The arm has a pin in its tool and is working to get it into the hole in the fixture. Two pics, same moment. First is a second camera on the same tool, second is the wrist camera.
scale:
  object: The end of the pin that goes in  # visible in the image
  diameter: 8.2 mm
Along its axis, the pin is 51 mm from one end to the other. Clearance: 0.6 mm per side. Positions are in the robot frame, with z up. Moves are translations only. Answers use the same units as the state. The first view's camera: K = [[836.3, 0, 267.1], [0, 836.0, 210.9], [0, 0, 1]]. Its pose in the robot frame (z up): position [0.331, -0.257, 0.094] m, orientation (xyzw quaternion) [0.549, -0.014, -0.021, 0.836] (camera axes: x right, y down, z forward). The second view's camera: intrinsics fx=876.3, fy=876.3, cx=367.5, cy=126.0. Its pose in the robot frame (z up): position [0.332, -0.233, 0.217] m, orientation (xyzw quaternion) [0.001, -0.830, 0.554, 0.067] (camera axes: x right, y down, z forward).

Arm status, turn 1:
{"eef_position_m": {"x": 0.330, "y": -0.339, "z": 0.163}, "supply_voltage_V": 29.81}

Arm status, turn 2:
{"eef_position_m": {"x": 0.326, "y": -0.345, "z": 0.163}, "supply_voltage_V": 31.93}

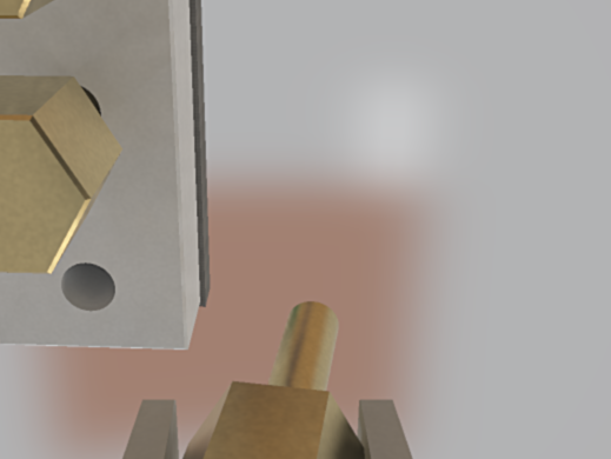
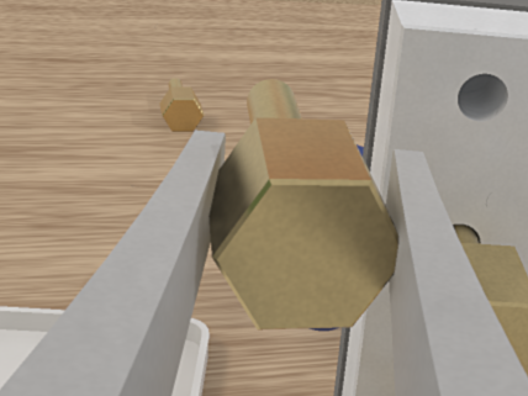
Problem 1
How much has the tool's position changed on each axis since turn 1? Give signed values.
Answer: {"x": -0.004, "y": -0.006, "z": 0.000}

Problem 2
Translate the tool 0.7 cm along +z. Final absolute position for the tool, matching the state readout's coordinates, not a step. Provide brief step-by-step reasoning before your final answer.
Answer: Now at {"x": 0.326, "y": -0.345, "z": 0.163}
Move by {"x": 0.000, "y": 0.000, "z": 0.007}
x: 0.326 + 0.000 = 0.326
y: -0.345 + 0.000 = -0.345
z: 0.163 + 0.007 = 0.170
Answer: {"x": 0.326, "y": -0.345, "z": 0.170}
